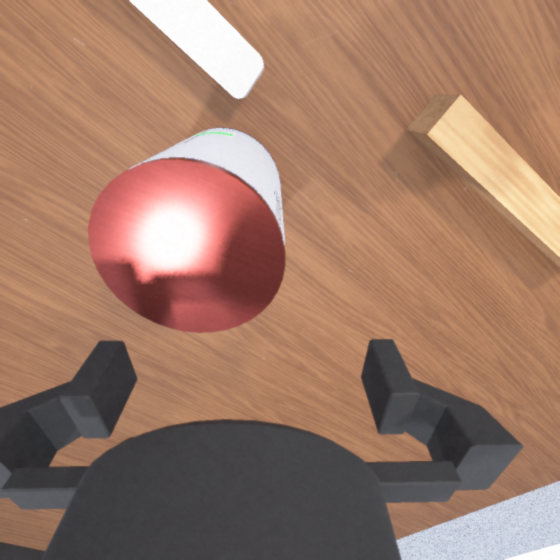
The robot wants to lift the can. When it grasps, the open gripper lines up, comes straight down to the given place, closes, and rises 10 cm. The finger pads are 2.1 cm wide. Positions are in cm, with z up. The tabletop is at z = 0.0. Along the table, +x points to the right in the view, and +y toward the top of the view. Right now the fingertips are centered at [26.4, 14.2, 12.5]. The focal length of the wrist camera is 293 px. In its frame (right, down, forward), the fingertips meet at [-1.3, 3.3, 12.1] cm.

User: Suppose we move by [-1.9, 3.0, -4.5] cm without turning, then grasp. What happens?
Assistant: It's held firmly, and lifts cleanly.

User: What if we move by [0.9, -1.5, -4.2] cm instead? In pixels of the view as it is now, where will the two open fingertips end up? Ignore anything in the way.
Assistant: [186, 321] and [356, 321]

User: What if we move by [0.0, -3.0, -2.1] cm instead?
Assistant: [163, 369] and [345, 368]

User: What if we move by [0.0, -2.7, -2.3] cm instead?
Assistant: [163, 362] and [345, 361]

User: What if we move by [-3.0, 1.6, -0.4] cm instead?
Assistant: [47, 325] and [292, 324]

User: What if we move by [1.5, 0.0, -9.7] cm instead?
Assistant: [210, 252] and [349, 253]

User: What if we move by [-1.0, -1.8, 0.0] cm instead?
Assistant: [120, 389] and [336, 388]

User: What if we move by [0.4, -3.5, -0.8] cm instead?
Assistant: [164, 397] and [356, 395]
